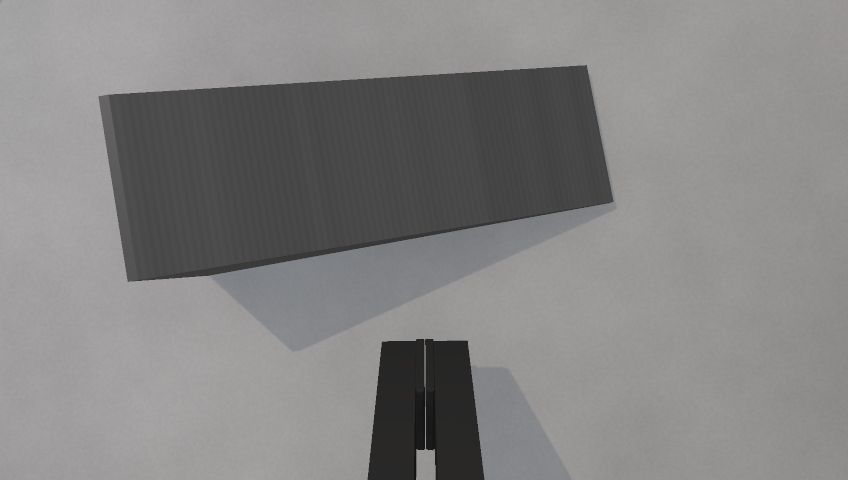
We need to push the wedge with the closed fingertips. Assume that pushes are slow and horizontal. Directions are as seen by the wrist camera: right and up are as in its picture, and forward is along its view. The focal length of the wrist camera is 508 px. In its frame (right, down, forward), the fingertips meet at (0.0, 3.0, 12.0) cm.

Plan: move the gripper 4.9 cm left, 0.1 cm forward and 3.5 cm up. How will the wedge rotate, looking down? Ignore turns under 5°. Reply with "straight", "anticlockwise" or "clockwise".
clockwise
